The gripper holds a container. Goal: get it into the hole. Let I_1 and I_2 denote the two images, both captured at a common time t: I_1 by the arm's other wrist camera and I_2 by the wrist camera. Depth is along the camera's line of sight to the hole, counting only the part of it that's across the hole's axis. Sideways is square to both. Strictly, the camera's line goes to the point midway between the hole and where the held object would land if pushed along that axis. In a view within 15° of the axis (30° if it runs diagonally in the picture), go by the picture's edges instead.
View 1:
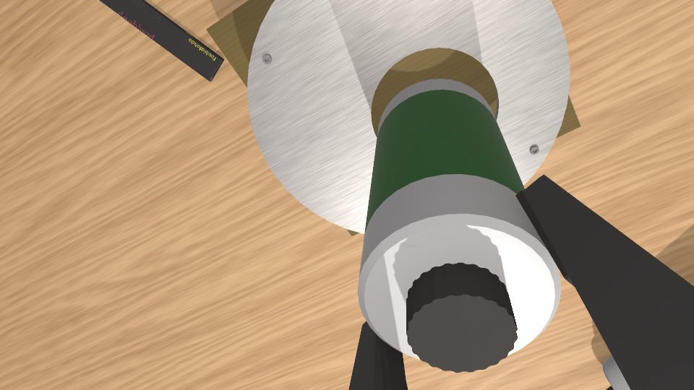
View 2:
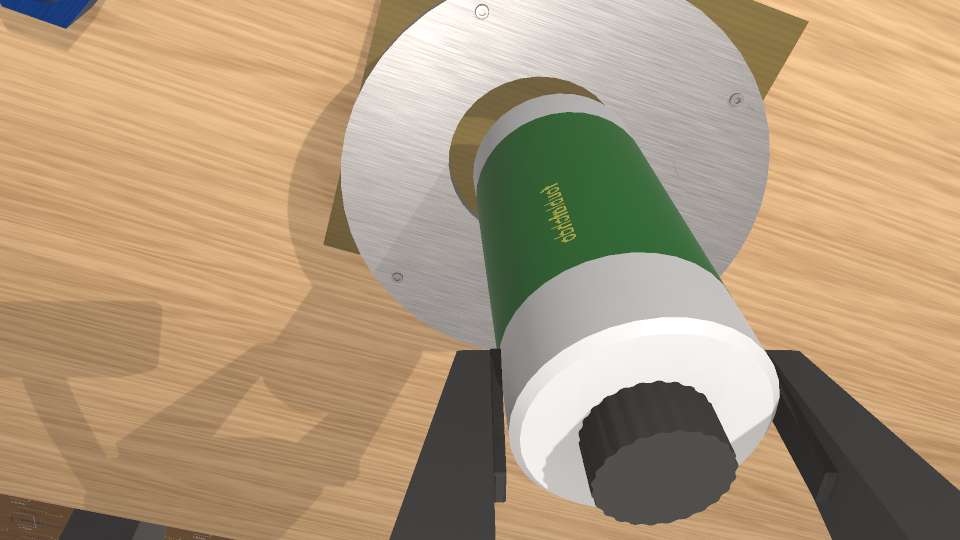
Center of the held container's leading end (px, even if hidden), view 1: [435, 134]
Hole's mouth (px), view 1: [434, 112]
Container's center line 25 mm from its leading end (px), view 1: [438, 157]
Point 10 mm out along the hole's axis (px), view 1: [436, 119]
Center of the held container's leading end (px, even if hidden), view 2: [553, 169]
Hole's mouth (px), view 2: [535, 162]
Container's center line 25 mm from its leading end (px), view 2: [566, 207]
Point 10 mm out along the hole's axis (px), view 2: [537, 175]
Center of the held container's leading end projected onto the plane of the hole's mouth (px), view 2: [550, 153]
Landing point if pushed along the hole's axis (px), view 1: [432, 124]
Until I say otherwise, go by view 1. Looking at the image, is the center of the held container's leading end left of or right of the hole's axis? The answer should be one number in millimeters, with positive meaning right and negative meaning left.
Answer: -2.7
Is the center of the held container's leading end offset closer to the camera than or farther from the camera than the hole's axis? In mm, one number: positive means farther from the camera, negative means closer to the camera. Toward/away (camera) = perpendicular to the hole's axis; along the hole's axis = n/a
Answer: 5.4
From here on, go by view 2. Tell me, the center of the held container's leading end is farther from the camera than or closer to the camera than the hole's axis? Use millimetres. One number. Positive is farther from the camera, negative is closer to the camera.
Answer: -2.4
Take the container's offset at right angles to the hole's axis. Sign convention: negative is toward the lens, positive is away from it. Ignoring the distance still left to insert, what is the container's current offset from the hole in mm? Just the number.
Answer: -2.4
